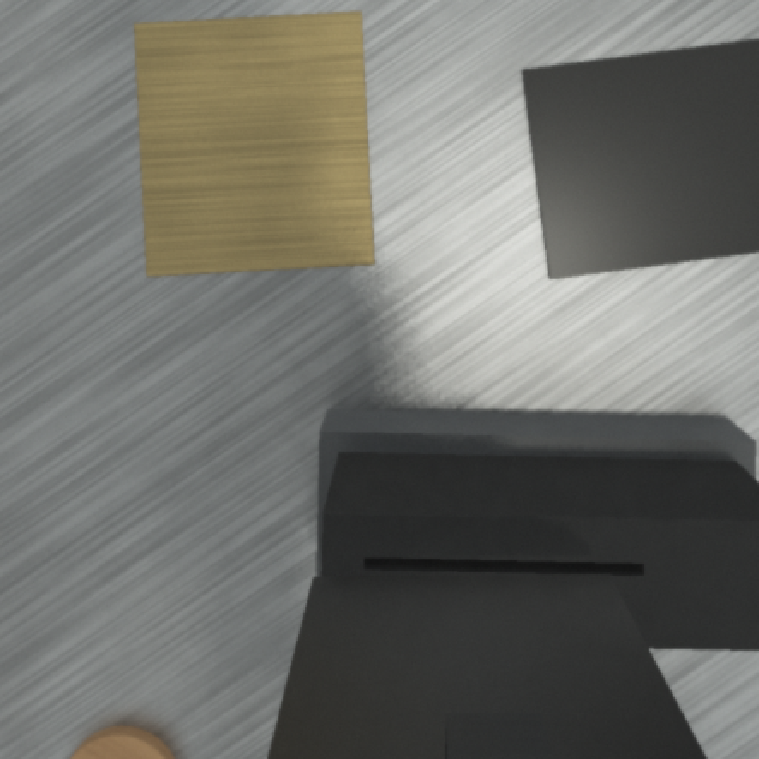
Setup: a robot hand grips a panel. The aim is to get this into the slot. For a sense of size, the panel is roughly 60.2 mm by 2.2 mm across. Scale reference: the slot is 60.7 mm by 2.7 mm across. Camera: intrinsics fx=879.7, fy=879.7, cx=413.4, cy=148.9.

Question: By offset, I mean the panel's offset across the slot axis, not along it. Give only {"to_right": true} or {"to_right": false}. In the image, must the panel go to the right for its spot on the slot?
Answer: {"to_right": true}

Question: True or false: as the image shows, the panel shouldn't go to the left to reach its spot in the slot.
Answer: True

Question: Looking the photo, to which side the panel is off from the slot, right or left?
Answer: Left

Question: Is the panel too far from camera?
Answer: No

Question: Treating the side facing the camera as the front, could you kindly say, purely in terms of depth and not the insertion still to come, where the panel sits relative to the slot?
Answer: In front of it

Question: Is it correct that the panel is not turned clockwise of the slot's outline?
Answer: Yes

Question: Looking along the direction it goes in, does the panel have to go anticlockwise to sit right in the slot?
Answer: No

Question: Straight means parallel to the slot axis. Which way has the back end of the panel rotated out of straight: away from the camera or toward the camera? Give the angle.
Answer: Toward the camera, 2°

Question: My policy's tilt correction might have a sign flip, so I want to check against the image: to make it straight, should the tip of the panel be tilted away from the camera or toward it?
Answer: The tip should be tilted toward the camera.
